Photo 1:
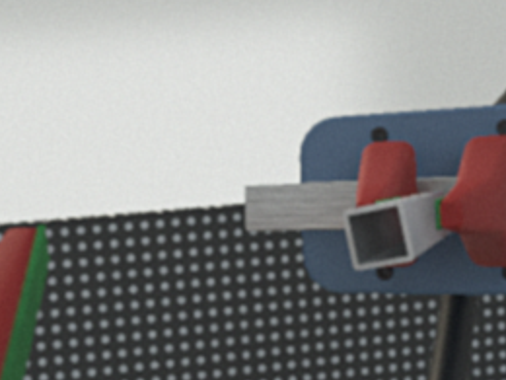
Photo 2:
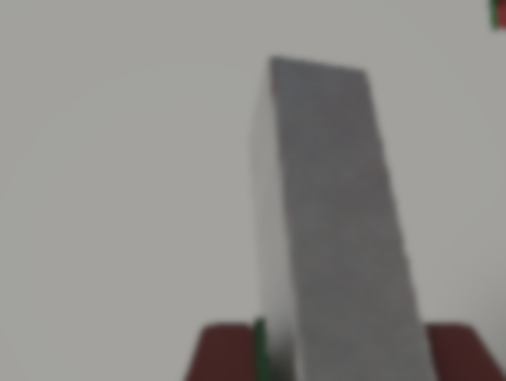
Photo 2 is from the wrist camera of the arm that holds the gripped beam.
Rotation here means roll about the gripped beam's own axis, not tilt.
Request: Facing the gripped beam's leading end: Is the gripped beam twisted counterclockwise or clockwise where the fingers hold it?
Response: counterclockwise
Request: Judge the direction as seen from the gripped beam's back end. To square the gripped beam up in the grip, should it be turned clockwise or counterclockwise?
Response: counterclockwise
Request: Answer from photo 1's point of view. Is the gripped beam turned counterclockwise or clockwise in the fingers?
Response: counterclockwise
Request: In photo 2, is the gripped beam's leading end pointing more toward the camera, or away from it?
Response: away
